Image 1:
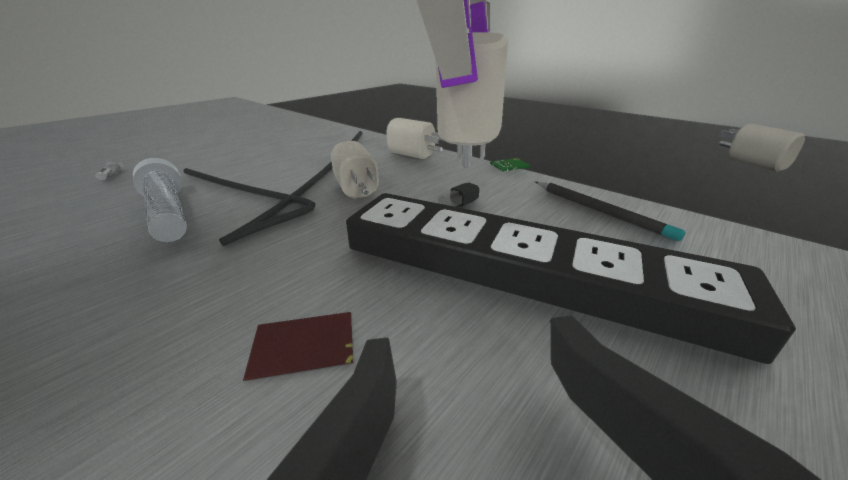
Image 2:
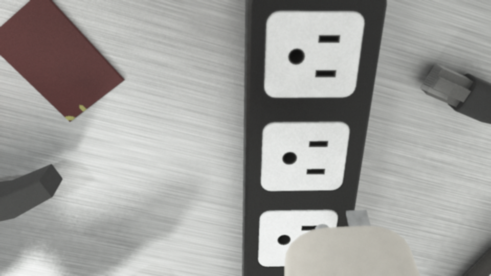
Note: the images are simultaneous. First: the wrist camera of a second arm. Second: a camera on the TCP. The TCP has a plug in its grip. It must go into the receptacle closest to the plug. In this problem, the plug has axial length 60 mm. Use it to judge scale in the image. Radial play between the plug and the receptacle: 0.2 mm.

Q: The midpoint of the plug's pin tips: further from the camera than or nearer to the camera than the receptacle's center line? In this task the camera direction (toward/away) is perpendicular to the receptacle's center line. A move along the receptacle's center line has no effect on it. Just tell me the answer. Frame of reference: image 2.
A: further
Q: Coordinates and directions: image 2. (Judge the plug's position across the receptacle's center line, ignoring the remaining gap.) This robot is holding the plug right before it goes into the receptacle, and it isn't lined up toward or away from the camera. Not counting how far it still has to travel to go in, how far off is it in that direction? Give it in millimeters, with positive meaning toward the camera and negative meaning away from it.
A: -6.5 mm
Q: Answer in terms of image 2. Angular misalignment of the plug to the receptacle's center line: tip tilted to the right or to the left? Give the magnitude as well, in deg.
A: right, 7 degrees
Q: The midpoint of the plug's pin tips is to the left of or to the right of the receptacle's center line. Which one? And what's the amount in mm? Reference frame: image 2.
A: right, 4.2 mm
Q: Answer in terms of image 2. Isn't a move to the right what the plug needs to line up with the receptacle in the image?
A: No
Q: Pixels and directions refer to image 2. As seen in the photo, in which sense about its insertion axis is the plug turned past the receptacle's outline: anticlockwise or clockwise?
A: anticlockwise
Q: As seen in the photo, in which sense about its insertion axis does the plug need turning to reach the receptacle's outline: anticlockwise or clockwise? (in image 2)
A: clockwise
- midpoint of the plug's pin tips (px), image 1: (469, 161)
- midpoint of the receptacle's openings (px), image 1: (454, 224)
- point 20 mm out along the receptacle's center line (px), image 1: (455, 193)
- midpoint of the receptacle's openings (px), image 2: (304, 158)
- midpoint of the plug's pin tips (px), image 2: (340, 227)
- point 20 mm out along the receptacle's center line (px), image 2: (313, 186)
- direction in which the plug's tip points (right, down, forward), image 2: [0.08, -0.47, 0.88]
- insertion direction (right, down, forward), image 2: [-0.04, -0.47, 0.88]
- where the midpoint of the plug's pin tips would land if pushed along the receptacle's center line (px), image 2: (318, 168)
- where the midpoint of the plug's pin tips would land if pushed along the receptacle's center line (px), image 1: (465, 221)
